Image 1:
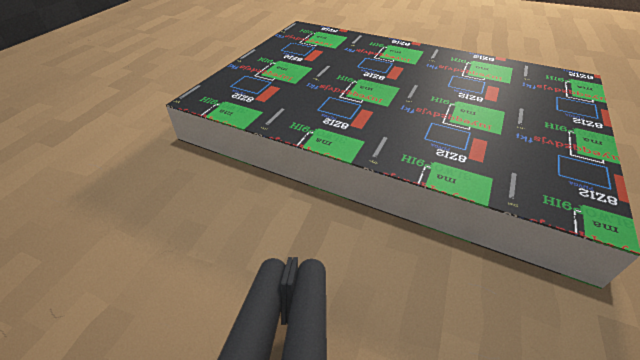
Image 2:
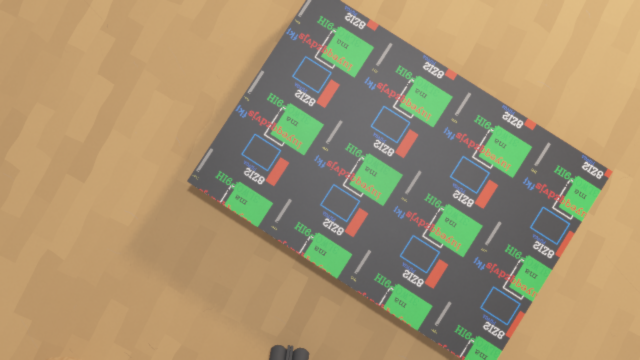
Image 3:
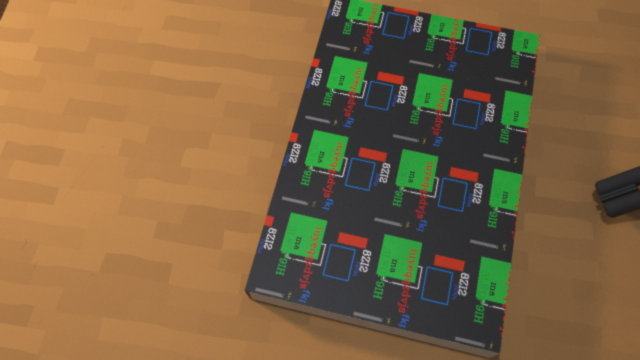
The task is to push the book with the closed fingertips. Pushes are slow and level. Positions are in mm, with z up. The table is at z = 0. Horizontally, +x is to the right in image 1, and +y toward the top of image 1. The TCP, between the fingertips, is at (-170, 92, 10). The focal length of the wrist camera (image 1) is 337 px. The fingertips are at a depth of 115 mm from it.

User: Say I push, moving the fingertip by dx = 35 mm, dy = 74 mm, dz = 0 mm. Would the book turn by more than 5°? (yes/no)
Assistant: no
